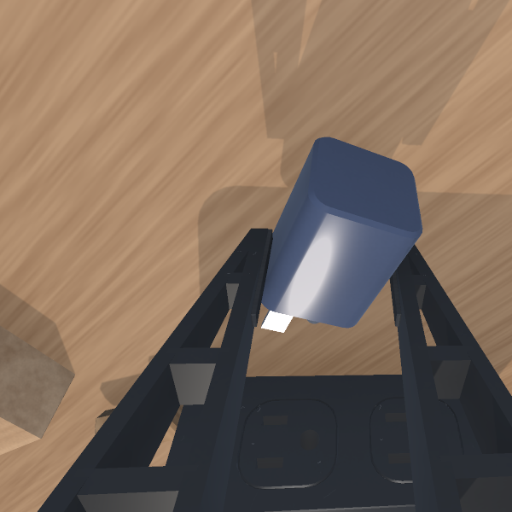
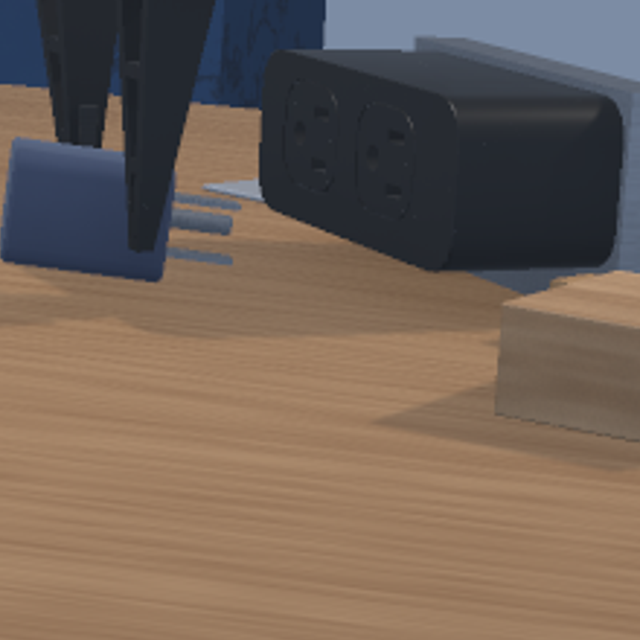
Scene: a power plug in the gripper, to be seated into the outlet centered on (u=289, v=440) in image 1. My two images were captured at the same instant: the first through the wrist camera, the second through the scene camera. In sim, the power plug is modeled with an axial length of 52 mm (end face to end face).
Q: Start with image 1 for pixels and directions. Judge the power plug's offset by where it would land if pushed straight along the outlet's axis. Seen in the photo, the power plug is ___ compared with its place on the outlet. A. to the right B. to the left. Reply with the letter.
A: A
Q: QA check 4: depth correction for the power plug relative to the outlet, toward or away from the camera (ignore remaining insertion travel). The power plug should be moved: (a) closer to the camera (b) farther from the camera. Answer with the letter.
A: a
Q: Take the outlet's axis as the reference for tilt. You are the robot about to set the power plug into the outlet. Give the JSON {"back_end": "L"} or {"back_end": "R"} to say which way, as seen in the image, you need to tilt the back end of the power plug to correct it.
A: {"back_end": "L"}
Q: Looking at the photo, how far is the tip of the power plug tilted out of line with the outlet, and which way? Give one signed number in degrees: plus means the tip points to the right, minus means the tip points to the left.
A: -19°
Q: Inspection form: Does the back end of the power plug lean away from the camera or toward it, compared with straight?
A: The back end leans 8° toward the camera.
